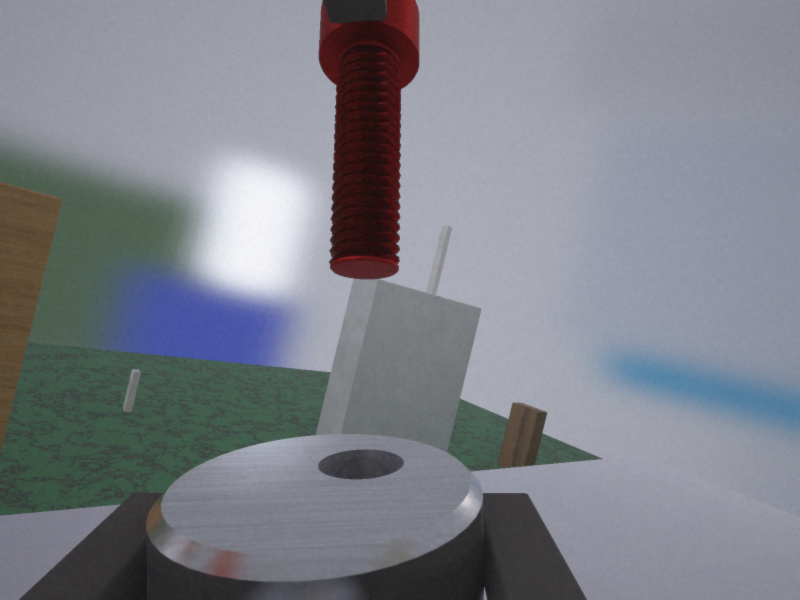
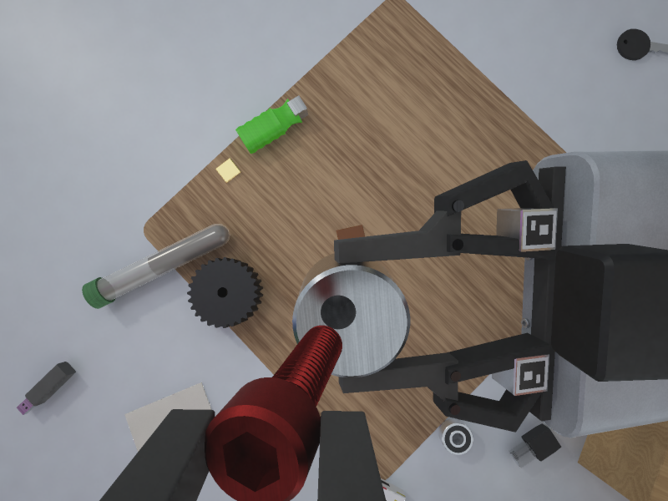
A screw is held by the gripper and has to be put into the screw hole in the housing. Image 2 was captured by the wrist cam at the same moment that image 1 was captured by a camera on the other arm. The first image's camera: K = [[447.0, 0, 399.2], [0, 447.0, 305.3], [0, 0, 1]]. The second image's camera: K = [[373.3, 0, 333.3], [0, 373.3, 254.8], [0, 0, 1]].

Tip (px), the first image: (364, 270)
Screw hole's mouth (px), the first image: (361, 462)
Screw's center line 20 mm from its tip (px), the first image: (367, 161)
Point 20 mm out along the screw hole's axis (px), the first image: (359, 334)
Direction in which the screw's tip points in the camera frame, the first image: [-0.01, 0.98, -0.21]
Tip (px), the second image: (323, 343)
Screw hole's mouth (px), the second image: (338, 312)
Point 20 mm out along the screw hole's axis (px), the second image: (339, 332)
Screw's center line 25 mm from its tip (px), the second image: (298, 384)
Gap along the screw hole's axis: 30 mm
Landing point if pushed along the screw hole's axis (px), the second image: (325, 311)
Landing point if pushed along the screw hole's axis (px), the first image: (366, 452)

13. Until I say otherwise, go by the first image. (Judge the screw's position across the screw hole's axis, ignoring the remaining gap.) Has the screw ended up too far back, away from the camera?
Yes

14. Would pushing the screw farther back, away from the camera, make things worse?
Yes

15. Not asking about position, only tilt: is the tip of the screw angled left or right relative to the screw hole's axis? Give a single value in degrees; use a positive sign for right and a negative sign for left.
-2

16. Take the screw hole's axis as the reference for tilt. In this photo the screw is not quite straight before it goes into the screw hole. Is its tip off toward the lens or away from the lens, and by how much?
Toward the lens, 12°

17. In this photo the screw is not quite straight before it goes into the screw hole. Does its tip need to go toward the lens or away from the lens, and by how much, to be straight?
Away from the lens, 12°

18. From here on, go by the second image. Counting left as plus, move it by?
-5 mm
